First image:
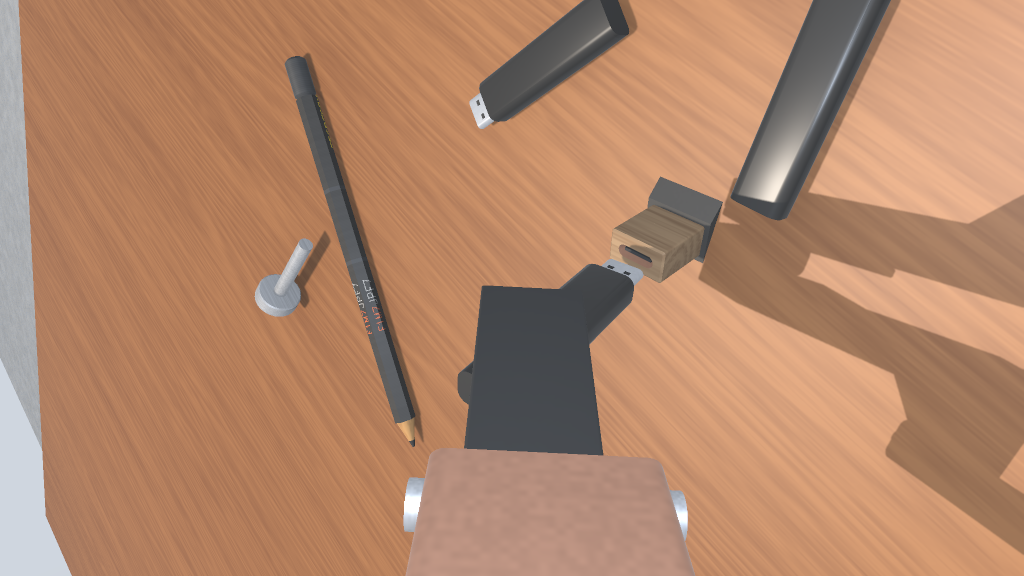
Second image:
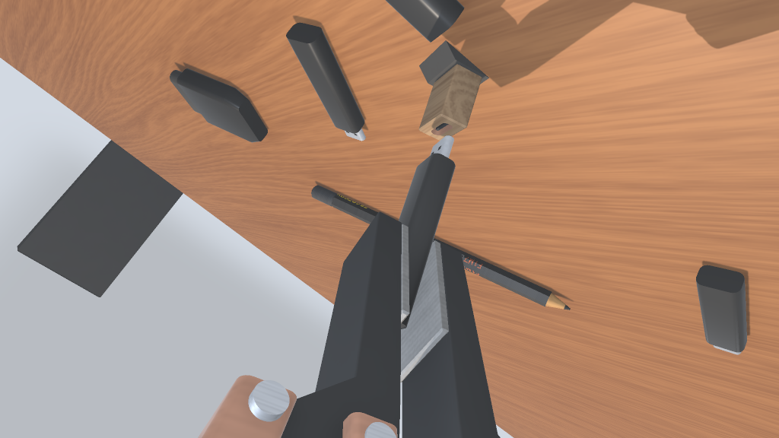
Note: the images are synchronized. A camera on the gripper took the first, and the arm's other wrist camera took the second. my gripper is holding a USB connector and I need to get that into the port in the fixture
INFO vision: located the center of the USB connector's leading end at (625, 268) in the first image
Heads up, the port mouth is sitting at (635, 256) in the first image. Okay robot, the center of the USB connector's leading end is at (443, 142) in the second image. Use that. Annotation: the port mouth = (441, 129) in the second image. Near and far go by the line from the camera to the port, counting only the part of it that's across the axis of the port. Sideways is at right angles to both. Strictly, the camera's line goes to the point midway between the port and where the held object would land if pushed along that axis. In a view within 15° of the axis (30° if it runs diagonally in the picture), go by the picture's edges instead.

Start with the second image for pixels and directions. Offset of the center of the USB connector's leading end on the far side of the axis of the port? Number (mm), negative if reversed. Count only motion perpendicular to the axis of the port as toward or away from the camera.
1
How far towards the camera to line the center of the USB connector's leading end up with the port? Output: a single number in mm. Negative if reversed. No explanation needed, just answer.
1
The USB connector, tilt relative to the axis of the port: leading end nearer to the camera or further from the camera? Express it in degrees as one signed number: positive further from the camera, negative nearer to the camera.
11
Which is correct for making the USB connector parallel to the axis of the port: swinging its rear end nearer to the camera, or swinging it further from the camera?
Further
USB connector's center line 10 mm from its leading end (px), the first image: (602, 289)
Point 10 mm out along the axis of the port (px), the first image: (604, 276)
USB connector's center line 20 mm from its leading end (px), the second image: (421, 210)
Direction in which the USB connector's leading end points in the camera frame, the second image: [0.30, -0.85, 0.43]
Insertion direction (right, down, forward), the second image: [0.30, -0.92, 0.24]
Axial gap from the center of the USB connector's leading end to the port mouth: 3 mm
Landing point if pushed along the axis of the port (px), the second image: (446, 132)
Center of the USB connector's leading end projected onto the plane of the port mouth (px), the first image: (634, 262)
